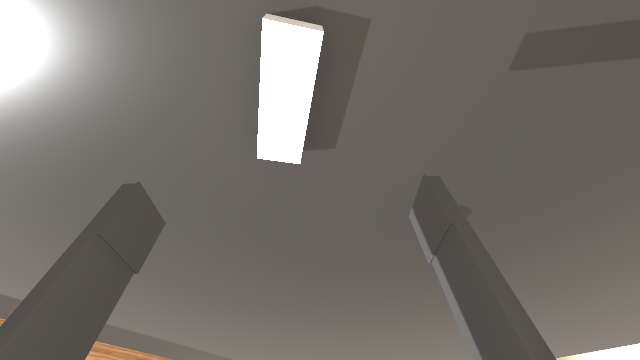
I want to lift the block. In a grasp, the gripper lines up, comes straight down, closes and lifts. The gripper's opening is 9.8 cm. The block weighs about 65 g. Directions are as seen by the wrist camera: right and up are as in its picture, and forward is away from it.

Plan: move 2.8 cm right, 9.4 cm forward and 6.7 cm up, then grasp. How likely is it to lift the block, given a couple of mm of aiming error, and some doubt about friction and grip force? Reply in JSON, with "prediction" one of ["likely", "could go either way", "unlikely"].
{"prediction": "unlikely"}

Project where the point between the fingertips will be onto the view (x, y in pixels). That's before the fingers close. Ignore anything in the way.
[341, 101]

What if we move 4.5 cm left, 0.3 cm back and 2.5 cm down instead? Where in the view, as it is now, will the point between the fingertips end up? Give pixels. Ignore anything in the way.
[163, 269]

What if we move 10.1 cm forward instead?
[304, 189]

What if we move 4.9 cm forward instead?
[298, 193]

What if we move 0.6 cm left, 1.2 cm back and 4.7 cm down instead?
[263, 345]

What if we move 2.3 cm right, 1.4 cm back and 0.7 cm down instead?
[351, 224]

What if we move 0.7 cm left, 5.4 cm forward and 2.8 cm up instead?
[286, 146]
